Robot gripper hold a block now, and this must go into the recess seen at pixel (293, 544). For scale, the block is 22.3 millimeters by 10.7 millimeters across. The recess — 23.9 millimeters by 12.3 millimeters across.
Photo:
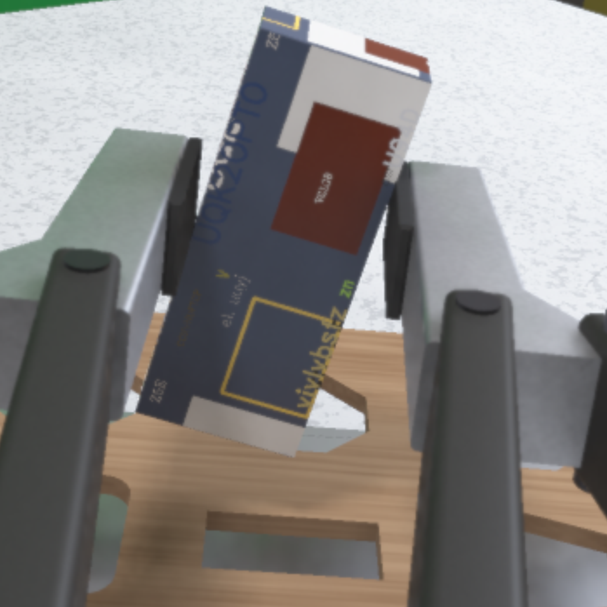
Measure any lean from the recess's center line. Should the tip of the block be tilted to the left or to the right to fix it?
The tip should be tilted to the right.
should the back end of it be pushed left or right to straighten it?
left
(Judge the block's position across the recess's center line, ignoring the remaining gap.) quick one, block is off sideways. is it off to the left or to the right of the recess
to the left
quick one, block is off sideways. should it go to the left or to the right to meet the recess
to the right
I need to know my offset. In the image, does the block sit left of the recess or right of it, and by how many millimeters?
Left of it, 12.1 mm
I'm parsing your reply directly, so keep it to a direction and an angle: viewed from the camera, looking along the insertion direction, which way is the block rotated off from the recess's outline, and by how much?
clockwise 2°
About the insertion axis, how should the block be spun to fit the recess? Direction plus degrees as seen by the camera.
CCW 2°
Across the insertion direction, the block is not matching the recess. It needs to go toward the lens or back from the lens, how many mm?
Toward the lens, 9.6 mm.
